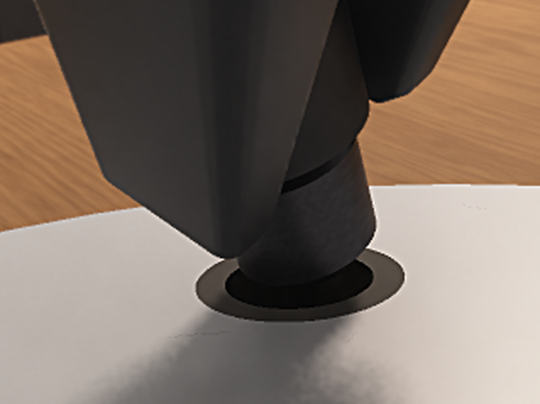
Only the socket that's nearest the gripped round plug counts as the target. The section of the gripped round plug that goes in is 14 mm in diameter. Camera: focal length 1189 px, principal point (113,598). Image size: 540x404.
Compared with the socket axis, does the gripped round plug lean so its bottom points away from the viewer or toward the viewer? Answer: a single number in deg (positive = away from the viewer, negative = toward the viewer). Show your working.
If it were straight, the gripped round plug would be seen about 70° from end-on
It's seen about 56° from end-on
Its back end leans 70 - 56 = 14° toward the viewer, so its bottom points away from the viewer
So: 14

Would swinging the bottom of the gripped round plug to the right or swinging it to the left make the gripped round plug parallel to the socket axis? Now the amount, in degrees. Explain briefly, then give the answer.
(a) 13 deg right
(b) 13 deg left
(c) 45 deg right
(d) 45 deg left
Bottom at (310,257)
10 mm back along its center line: (286,170)
If it were straight, that would be at (309,155)
The difference has a component of 23.5 px to the left
At about 10.68 px/mm, that's 23.5 / 10.68 = 2.2 mm
Its back end leans asin(2.2 / 10) = 13° that way, so its bottom points to the right
So: b

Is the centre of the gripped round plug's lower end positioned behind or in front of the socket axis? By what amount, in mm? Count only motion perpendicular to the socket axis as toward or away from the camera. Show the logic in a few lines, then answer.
Bottom at (310,257), socket at (298,280)
Gap along the axis ≈ 1.7 mm
Pushed straight in, it lands at (310,273)
Its miss has a component of 5.5 px away from the viewer
Scale that way ≈ 3.73 px/mm
Offset = 5.5 / 3.73 = 1.5 mm
So: Behind, 1.5 mm

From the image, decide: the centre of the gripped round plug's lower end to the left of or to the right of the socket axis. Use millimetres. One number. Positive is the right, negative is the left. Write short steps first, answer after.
Bottom at (310,257), socket at (298,280)
Gap along the axis ≈ 1.7 mm
Pushed straight in, it lands at (310,273)
Its miss has a component of 12.5 px to the right
Scale that way ≈ 10.06 px/mm
Offset = 12.5 / 10.06 = 1.2 mm
So: 1.2
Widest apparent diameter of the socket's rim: 149 px
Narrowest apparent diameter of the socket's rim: 55 px
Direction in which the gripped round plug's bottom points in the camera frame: [0.35, 0.62, 0.70]
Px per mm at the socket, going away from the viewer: 3.8
